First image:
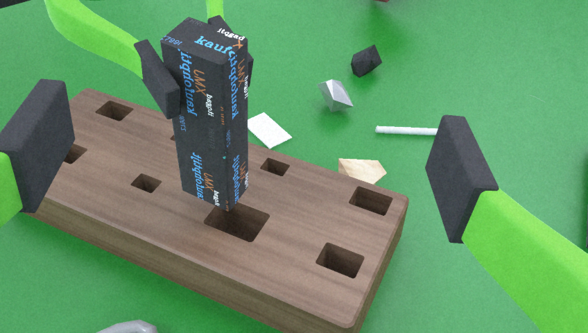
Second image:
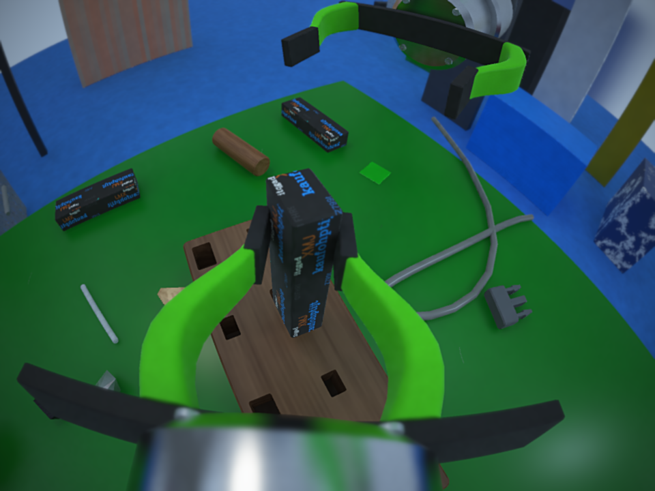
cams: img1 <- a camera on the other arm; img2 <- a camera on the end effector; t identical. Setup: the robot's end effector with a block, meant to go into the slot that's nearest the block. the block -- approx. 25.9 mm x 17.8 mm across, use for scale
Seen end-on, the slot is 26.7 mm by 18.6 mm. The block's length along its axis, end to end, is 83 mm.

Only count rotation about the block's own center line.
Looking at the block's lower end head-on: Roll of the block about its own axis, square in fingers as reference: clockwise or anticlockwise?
clockwise
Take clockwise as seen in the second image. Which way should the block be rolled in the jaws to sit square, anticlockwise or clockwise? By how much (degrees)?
28 degrees clockwise
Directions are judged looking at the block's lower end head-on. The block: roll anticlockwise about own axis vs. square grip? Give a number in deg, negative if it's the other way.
-28
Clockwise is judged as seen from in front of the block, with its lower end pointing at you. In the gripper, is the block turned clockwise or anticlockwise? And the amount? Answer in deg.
28 degrees clockwise
